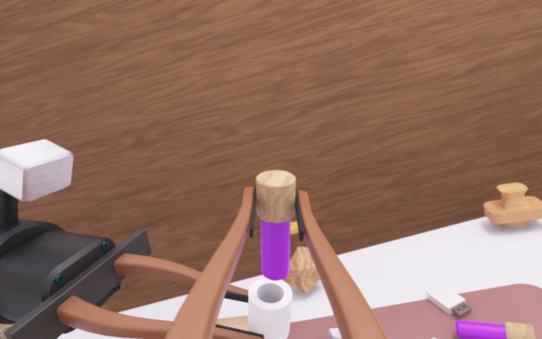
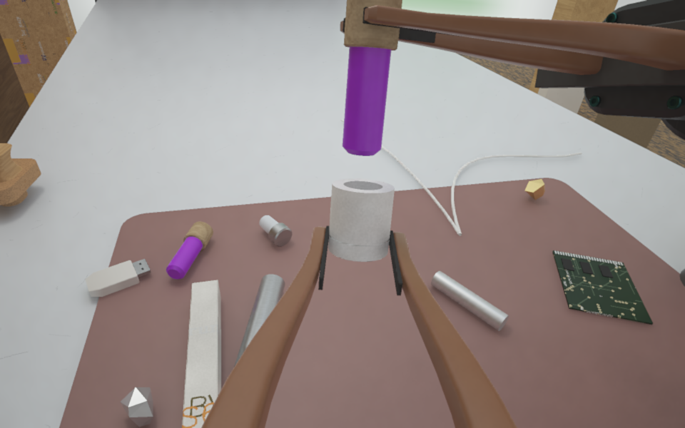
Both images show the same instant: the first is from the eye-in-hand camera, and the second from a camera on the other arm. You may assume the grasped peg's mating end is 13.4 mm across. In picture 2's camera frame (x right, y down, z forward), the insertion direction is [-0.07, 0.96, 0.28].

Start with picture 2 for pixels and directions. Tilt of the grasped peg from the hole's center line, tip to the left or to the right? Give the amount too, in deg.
0.5 degrees left
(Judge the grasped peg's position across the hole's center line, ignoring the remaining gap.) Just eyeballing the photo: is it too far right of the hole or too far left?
It's too far left.
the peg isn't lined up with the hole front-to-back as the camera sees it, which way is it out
back, away from the camera
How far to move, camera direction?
1.5 mm toward the camera.
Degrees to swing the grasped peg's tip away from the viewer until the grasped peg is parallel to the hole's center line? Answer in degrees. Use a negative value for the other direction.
-2.4
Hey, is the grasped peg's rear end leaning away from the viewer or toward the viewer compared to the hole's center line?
toward
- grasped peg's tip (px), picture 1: [275, 274]
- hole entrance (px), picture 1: [270, 292]
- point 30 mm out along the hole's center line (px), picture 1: [273, 241]
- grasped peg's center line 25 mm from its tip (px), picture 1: [275, 229]
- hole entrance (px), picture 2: [363, 185]
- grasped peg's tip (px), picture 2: [361, 153]
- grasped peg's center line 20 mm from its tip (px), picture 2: [366, 92]
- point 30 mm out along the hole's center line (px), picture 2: [370, 95]
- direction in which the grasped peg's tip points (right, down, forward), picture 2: [-0.07, 0.95, 0.32]
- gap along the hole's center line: 10.8 mm
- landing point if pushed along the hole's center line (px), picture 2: [358, 184]
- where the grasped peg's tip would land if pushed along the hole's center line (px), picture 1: [274, 291]
